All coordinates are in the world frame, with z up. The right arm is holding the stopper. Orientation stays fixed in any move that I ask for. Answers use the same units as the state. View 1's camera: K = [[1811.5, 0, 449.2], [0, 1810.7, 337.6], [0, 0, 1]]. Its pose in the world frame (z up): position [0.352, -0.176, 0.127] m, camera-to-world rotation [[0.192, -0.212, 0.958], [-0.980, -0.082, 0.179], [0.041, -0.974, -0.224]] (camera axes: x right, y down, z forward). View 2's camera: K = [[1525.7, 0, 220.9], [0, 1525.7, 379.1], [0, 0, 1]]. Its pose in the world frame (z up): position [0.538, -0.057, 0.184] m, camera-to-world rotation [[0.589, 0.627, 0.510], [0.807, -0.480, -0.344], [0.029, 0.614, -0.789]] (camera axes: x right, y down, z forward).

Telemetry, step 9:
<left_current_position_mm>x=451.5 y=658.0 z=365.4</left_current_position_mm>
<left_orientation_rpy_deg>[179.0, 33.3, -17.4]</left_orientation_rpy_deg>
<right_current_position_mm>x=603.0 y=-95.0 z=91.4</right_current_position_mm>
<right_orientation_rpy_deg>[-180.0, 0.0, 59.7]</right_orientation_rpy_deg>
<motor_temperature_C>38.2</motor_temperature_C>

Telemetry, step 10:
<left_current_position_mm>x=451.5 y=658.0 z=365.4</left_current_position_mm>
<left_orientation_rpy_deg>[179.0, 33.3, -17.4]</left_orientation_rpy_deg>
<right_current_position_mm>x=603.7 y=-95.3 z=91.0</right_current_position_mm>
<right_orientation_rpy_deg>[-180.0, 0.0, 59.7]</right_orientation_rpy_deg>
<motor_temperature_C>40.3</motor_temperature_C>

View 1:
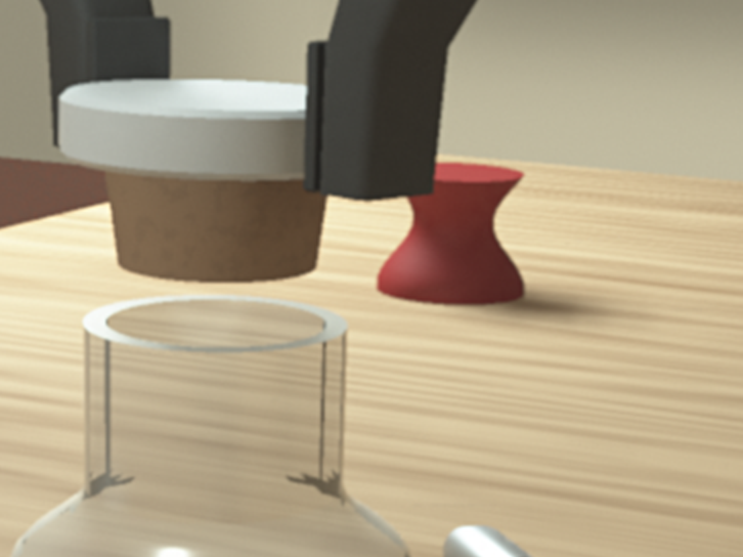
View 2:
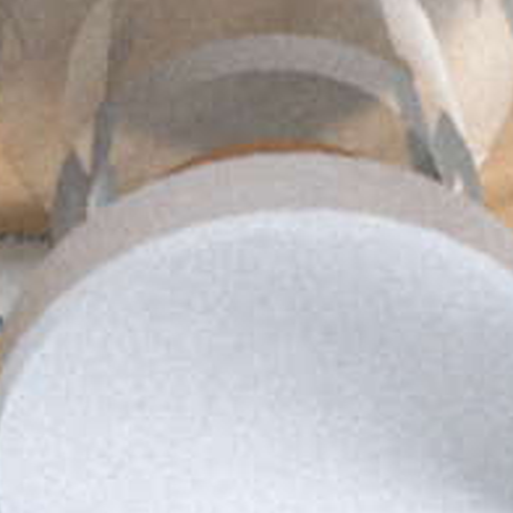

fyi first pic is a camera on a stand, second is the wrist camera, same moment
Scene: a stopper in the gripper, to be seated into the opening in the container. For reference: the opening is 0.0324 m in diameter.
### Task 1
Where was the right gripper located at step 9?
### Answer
x=603.0 y=-95.0 z=91.4
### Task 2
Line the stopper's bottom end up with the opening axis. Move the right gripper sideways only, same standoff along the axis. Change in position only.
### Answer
x=0.0 y=0.0 z=0.0
